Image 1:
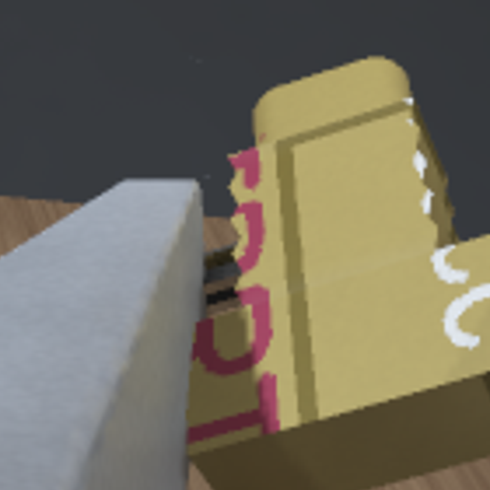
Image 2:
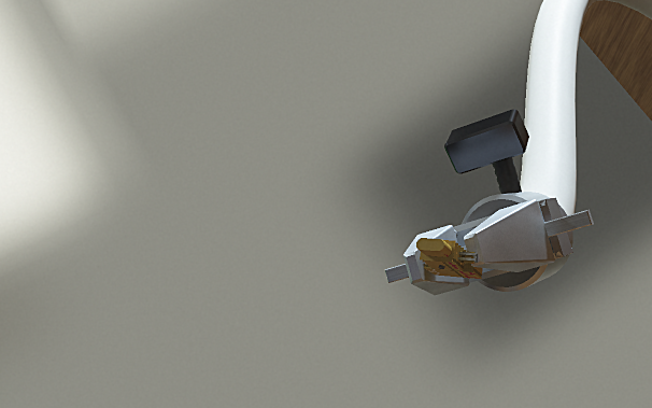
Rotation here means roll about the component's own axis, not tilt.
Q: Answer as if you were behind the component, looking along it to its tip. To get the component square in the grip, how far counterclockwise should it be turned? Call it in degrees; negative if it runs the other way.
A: -18
